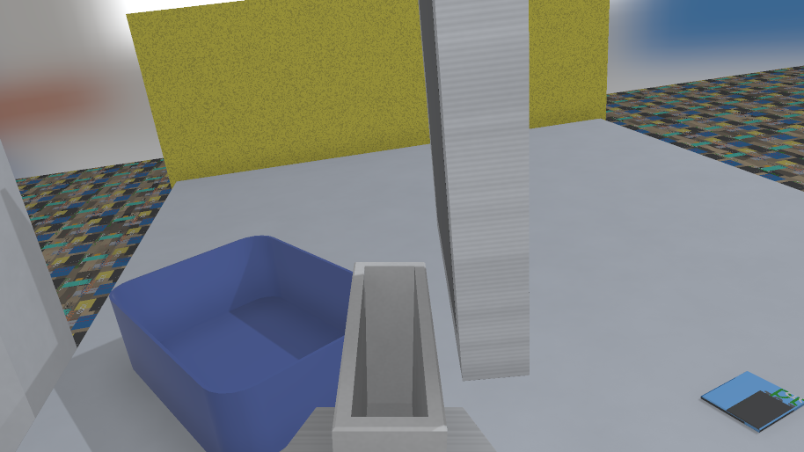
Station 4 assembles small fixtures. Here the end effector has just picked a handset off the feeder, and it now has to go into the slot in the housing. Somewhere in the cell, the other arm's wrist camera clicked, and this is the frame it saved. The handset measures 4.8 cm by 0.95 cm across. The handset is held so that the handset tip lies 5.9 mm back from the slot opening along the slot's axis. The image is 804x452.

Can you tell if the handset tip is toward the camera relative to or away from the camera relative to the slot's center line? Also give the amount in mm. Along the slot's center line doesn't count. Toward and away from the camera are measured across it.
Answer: away, 4.1 mm
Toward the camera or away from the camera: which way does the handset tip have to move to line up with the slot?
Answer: toward
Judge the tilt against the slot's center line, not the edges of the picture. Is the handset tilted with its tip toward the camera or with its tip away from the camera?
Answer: It's tilted 7° with its tip away from the camera.
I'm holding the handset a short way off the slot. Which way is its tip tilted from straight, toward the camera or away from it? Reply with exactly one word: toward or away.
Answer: away
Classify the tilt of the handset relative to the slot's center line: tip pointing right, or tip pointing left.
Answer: right
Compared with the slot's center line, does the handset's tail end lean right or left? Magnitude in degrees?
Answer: left, 6°
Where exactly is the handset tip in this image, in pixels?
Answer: x=474, y=287
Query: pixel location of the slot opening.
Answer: x=389, y=325
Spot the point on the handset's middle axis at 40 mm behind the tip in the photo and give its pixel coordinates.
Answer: x=461, y=60
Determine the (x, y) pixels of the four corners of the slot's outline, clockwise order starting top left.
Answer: x=364, y=265, x=414, y=265, x=428, y=416, x=350, y=416
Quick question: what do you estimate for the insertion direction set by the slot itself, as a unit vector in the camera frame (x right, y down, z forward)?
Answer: [0.00, 0.92, 0.38]
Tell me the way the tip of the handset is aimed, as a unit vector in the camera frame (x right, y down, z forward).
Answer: [0.11, 0.87, 0.47]
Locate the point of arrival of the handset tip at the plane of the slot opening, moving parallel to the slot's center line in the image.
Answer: x=472, y=316
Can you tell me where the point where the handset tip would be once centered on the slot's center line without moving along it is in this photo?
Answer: x=389, y=295
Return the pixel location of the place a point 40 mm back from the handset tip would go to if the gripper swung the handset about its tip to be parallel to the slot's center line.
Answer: x=488, y=54
